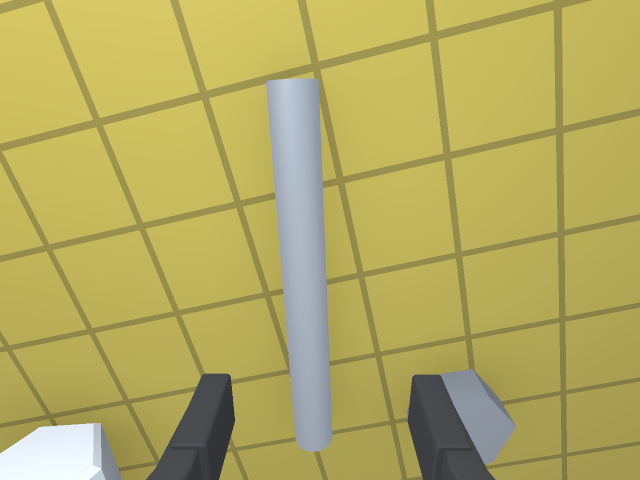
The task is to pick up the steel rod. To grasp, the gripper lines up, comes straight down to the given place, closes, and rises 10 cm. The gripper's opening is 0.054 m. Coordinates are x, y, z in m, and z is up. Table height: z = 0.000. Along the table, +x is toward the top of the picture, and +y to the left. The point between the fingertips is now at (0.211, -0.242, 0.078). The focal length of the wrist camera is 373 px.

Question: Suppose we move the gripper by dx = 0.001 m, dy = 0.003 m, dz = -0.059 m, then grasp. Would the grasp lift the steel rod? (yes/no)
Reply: no
